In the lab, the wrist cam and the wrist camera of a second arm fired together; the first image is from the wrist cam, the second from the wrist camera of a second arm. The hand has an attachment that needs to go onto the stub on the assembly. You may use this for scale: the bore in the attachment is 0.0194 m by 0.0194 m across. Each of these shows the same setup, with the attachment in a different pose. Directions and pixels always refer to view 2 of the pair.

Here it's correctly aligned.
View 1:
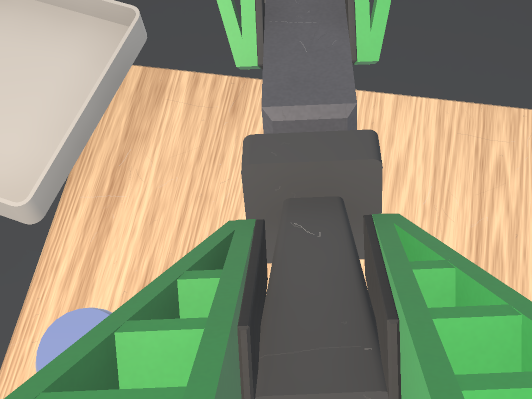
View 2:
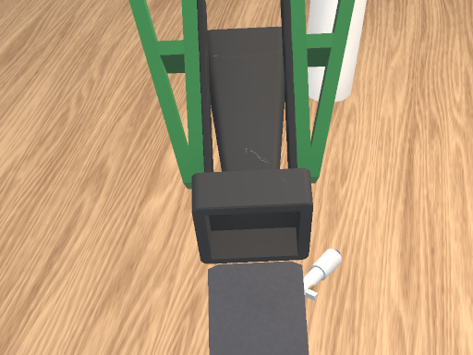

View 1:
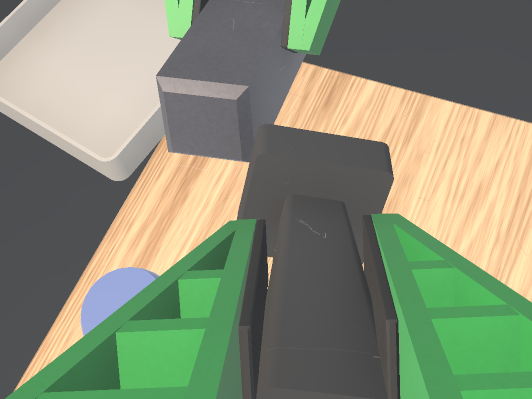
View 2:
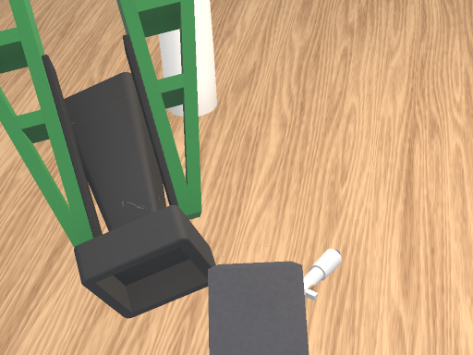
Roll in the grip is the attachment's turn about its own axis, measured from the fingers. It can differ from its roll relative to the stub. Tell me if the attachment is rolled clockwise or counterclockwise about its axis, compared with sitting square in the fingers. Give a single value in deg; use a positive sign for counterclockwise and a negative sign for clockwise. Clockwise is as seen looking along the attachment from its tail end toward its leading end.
-14
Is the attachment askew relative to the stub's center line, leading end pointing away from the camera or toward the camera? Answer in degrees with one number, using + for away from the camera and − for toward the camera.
-2
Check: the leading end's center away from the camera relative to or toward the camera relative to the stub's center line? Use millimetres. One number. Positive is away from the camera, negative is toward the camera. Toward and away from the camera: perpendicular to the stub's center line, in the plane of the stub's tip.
9
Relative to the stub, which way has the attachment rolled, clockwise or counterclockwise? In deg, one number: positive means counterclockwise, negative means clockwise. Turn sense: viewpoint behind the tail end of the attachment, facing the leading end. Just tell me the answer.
-14
